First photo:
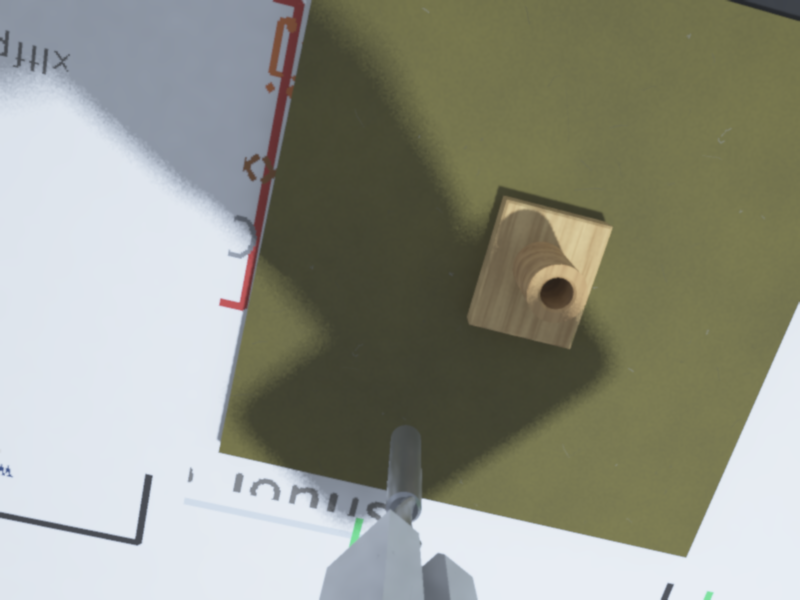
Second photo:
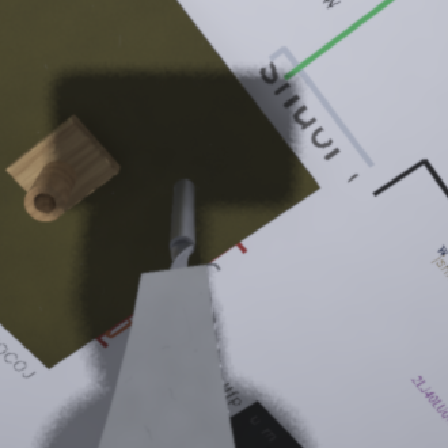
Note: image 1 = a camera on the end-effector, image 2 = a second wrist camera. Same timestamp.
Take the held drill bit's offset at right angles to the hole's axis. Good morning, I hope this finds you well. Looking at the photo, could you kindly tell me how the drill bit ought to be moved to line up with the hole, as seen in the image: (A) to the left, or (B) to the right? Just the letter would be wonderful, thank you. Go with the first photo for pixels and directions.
B

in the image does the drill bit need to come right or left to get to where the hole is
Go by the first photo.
right

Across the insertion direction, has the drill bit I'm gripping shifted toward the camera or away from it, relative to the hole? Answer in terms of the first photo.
It has shifted away from the camera.

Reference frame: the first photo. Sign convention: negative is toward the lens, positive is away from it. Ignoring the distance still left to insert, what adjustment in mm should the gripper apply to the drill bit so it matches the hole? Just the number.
-20.9

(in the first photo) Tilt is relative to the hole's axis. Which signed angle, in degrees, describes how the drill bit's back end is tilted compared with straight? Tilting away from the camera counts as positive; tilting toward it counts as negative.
-4°
